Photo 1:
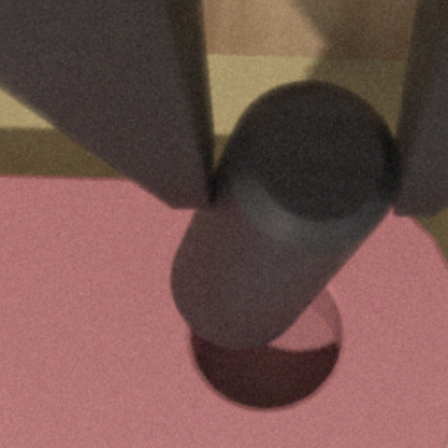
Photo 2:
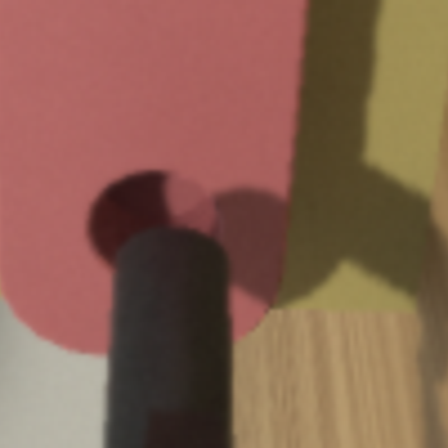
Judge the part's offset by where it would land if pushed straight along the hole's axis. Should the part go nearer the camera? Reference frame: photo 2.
No

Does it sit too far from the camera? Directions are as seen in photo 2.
No.

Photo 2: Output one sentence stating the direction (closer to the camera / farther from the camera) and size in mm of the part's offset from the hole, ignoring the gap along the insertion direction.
The part is 2.5 mm closer to the camera.

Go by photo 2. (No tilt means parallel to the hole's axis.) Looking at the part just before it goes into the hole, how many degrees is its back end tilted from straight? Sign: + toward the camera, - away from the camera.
-10.3°

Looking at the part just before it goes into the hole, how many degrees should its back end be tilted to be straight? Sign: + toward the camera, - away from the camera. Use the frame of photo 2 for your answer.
+10.3°

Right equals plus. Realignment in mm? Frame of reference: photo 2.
-1.9 mm

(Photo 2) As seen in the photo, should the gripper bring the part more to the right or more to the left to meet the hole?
It should bring it more to the left.

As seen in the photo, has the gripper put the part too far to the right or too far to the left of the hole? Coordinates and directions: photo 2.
It has put it too far to the right.
